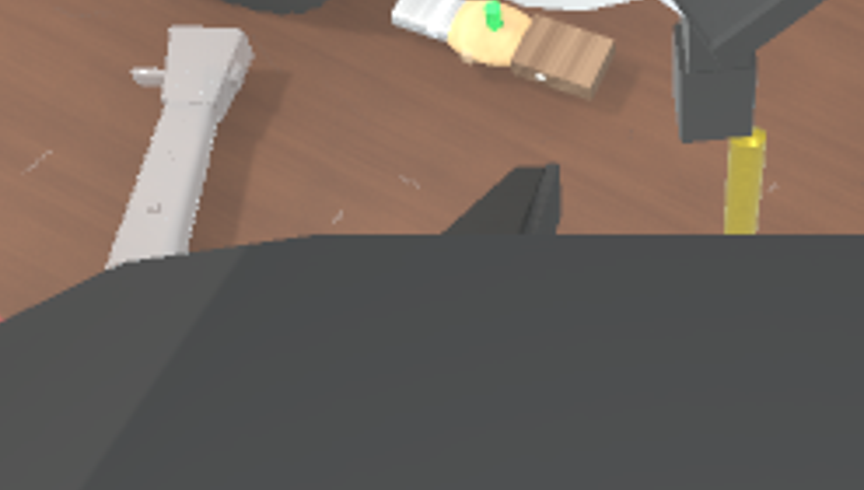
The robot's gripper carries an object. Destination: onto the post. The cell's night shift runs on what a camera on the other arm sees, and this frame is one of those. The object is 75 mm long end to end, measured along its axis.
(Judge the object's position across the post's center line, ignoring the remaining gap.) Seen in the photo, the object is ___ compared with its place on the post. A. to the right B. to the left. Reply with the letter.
B
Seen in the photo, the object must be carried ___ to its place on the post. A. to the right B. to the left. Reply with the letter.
A
